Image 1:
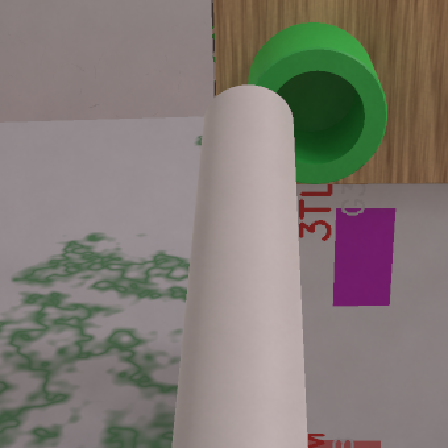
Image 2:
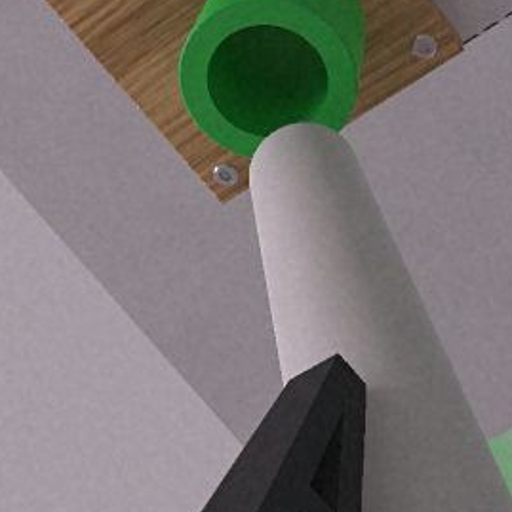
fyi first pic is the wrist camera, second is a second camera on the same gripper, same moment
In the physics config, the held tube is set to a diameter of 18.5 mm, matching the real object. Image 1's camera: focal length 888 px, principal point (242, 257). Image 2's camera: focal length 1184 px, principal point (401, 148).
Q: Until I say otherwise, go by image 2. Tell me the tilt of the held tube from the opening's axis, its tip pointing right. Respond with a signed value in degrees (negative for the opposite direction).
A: -9

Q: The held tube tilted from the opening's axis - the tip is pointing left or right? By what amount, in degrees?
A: 9° left

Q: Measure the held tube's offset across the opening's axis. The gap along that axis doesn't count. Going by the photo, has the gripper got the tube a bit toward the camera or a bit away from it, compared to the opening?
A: A bit away from the camera, 10 mm.

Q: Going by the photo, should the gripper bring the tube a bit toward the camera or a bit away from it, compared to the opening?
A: A bit toward the camera, 10 mm.

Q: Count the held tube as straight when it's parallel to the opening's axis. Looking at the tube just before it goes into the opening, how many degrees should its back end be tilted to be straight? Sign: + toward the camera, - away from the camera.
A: -12°
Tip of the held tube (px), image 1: (248, 124)
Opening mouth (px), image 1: (316, 118)
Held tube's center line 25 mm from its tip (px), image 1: (246, 197)
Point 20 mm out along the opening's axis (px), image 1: (321, 149)
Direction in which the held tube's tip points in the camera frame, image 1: [0.02, -0.65, 0.76]
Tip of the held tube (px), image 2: (304, 175)
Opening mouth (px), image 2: (267, 82)
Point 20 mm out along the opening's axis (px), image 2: (251, 132)
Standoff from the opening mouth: 10 mm
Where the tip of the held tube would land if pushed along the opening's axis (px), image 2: (309, 150)
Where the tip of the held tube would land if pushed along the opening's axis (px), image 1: (249, 110)

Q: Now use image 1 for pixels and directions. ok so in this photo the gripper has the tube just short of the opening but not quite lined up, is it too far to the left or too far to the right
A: too far to the left

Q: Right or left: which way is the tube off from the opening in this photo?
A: It's off to the left.

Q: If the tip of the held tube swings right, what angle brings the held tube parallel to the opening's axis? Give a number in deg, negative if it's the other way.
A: 0
